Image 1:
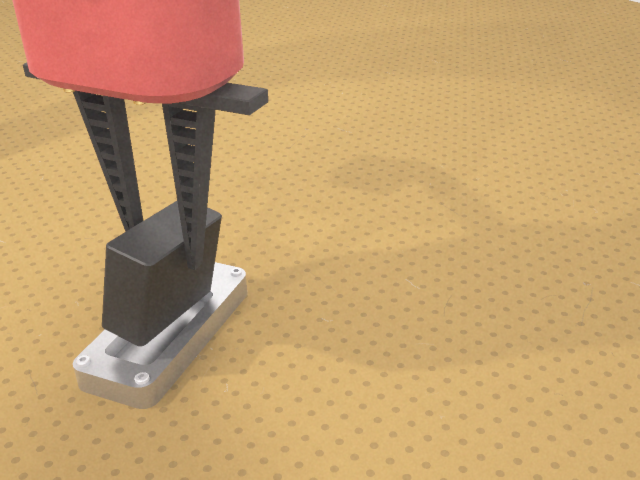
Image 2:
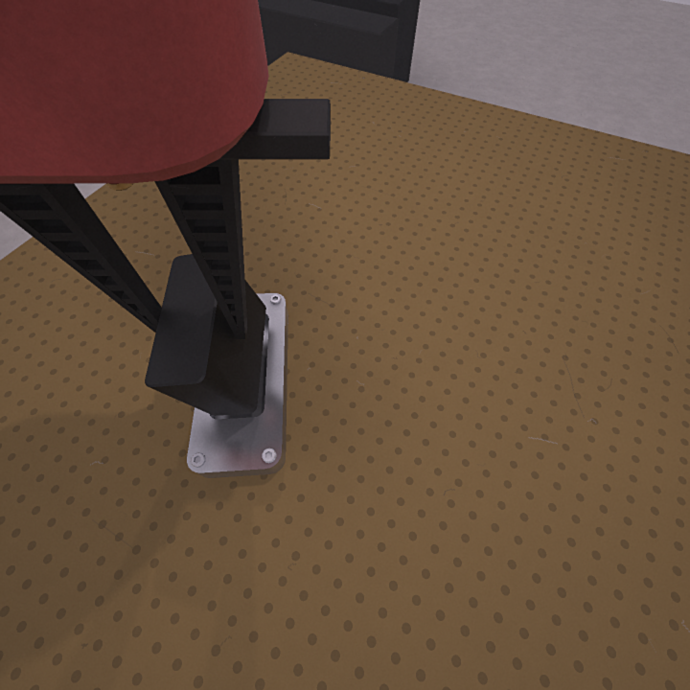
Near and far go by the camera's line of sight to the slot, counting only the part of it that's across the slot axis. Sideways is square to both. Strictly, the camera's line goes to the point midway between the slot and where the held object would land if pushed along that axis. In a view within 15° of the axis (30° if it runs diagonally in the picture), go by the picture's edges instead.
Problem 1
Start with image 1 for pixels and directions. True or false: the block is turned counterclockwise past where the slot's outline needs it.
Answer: False
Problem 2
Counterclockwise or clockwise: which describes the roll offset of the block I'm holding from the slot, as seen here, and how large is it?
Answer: Clockwise, 4°.
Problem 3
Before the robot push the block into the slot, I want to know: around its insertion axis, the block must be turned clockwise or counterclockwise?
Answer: Counterclockwise
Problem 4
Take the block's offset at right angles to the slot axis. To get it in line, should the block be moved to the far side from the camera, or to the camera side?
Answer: To the camera side, 1.6 mm.
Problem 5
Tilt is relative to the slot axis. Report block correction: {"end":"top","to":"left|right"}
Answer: {"end":"top","to":"left"}
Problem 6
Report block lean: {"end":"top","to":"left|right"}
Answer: {"end":"top","to":"right"}
